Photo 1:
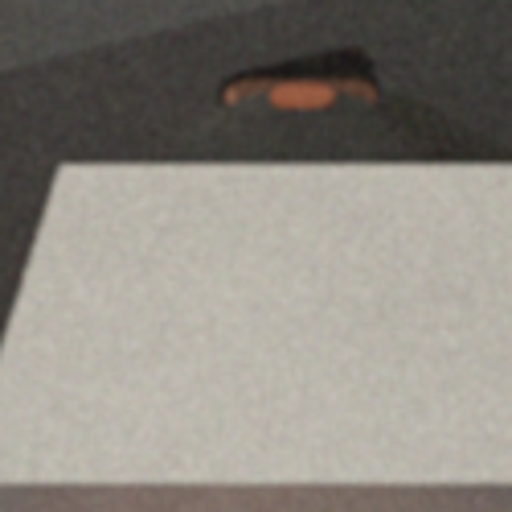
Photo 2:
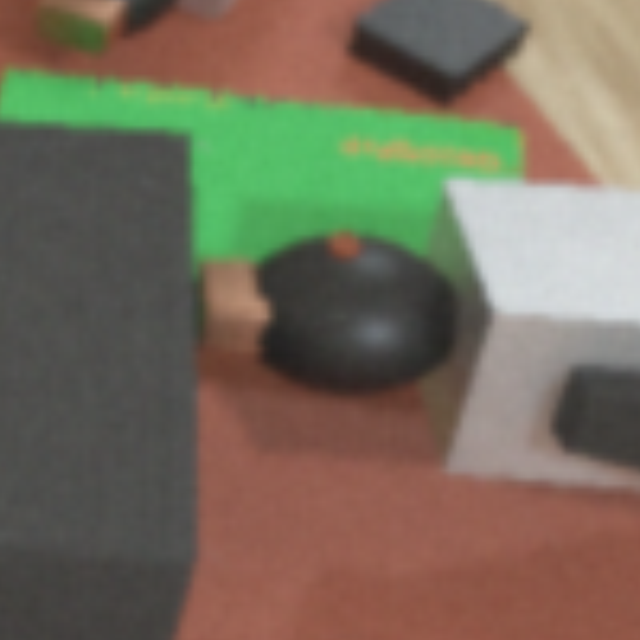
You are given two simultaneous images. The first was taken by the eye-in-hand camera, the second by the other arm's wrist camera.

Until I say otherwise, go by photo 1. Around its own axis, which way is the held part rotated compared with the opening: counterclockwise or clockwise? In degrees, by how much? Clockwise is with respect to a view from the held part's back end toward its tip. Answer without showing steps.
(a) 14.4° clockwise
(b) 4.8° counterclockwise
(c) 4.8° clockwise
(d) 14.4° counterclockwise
a

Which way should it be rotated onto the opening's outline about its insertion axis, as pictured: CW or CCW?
CCW

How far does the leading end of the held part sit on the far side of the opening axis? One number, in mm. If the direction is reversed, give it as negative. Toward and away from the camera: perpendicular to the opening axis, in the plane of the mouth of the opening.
0
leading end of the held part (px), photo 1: (302, 113)
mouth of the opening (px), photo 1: (302, 103)
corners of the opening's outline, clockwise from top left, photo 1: (215, 83), (369, 47), (388, 123), (238, 157)
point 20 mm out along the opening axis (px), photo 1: (302, 215)
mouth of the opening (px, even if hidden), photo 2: (180, 303)
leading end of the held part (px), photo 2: (199, 304)
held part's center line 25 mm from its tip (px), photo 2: (405, 318)
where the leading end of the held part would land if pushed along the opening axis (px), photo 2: (180, 302)
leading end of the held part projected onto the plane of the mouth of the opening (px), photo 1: (302, 102)
